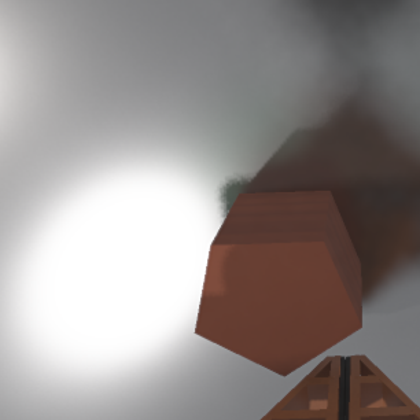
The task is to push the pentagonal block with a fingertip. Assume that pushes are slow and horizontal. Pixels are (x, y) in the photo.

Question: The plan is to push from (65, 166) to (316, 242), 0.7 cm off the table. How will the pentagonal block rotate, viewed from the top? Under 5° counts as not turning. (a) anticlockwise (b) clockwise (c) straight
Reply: b

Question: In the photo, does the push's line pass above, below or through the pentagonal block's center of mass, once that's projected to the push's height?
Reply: Above it

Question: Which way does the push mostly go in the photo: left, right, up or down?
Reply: right
